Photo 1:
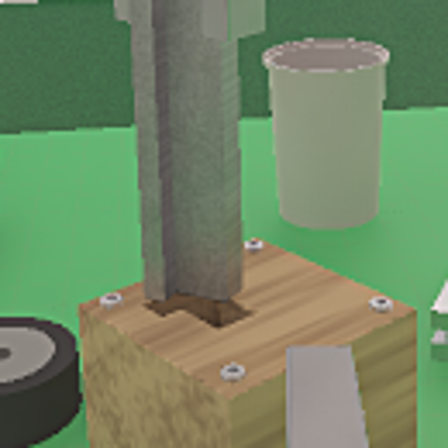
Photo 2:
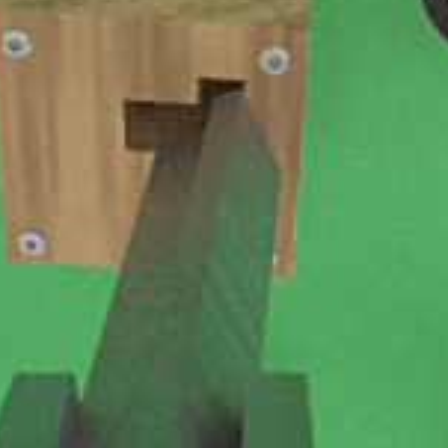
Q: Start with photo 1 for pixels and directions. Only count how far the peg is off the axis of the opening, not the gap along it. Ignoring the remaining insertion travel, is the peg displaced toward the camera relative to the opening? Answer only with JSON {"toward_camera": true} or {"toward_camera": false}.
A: {"toward_camera": false}
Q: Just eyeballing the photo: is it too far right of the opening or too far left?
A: It's too far left.
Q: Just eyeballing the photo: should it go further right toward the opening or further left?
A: It should go further right.
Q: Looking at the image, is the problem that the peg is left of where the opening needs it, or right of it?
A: It's left of it.
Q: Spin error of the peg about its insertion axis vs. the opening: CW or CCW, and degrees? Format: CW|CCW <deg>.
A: CCW 25
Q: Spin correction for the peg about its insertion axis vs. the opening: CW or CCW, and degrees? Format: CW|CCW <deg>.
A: CW 25
